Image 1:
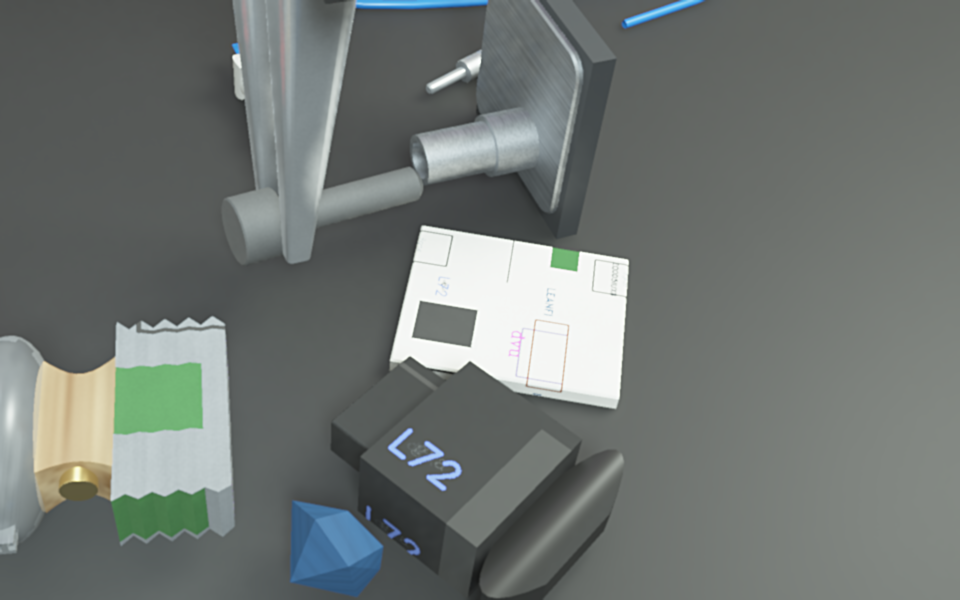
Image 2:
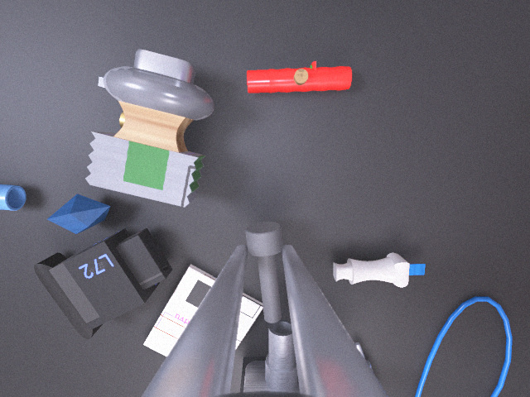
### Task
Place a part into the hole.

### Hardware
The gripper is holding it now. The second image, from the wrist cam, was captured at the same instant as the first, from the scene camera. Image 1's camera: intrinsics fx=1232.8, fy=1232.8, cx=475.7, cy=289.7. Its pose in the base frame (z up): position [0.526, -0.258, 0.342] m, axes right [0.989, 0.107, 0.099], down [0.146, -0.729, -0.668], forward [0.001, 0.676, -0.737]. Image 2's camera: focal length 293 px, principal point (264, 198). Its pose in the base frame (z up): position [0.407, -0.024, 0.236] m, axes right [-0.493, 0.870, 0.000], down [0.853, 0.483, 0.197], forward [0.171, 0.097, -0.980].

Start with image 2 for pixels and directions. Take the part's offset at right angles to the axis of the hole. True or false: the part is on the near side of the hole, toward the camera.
False
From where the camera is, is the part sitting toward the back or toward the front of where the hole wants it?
back
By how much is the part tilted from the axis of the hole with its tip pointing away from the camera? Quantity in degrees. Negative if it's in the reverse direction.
+2.3
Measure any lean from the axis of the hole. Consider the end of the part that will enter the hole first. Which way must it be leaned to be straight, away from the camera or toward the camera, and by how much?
Toward the camera, 2.3°
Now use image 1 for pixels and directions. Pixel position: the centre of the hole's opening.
(419, 160)
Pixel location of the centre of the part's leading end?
(417, 182)
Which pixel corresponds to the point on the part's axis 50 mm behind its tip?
(274, 221)
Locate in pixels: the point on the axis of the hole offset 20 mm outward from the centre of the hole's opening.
(361, 172)
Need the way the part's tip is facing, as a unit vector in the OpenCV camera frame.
[0.87, -0.28, 0.42]
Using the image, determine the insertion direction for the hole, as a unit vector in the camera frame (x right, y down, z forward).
[0.91, -0.23, 0.33]
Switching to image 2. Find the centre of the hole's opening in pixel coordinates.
(282, 327)
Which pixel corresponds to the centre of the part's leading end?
(273, 319)
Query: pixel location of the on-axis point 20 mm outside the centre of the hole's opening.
(282, 298)
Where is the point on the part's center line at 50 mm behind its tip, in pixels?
(265, 247)
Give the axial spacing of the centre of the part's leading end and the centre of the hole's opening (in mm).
2.5 mm
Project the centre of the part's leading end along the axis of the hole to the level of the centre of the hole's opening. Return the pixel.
(273, 323)
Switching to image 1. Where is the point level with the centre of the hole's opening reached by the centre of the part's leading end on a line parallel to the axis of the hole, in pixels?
(424, 180)
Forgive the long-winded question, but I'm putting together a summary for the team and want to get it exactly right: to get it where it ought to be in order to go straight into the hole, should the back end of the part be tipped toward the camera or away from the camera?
Away
